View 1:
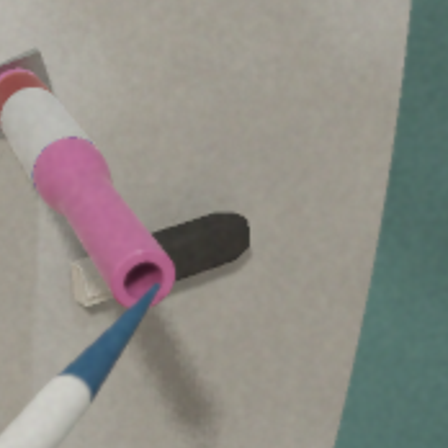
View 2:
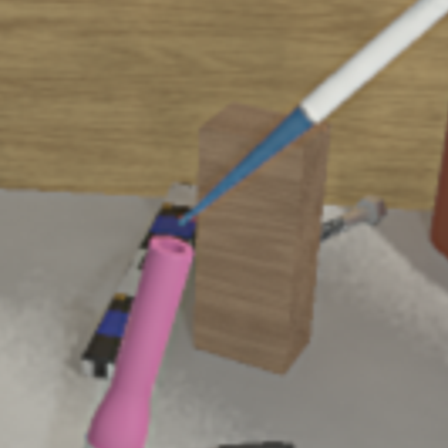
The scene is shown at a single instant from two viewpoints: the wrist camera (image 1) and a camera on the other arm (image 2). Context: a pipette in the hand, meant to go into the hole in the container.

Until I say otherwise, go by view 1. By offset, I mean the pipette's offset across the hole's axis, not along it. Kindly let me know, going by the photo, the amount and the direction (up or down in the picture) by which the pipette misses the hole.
Up, 2 mm

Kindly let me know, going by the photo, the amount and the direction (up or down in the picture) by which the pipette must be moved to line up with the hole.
Down, 2 mm

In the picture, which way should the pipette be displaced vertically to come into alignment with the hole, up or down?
Down

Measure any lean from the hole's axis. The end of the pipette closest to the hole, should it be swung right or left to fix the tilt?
It should be swung left.

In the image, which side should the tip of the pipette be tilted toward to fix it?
Left
